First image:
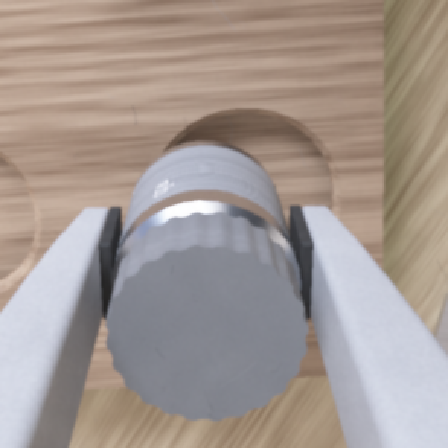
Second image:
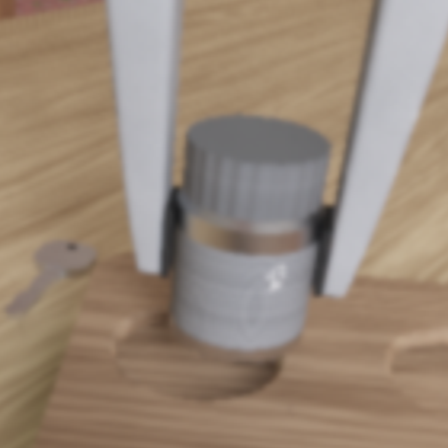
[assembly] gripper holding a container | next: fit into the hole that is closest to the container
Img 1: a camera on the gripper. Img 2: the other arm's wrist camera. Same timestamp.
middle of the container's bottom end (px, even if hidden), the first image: (205, 207)
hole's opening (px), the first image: (244, 200)
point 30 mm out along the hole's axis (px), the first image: (254, 264)
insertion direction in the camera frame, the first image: [0.03, -0.28, 0.96]
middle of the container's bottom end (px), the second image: (234, 331)
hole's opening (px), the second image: (196, 348)
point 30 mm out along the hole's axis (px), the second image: (206, 240)
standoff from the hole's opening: 7 mm
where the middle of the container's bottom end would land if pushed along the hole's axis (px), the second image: (231, 356)
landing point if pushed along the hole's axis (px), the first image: (205, 194)
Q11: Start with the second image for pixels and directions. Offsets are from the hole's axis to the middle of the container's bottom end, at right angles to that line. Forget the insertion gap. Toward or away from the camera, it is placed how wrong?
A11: Too much toward the camera
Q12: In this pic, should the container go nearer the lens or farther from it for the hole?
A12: Farther
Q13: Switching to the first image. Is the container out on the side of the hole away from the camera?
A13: No
